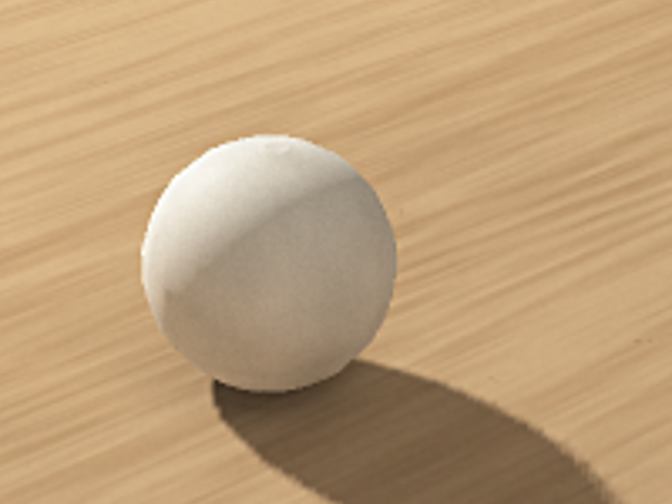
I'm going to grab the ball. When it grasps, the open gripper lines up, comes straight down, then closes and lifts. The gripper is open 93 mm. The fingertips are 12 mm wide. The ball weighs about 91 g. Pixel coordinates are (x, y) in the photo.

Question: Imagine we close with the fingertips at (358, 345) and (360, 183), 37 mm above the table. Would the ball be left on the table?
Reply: Yes.
